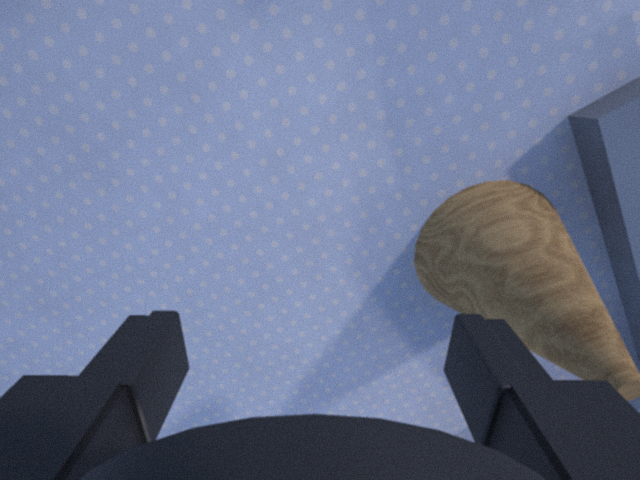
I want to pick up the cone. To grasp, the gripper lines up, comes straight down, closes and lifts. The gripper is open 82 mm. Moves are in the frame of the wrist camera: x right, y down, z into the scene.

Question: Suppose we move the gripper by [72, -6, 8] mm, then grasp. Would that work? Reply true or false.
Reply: true

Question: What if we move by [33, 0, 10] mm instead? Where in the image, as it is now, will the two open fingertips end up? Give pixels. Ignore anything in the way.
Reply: [294, 332] and [535, 334]
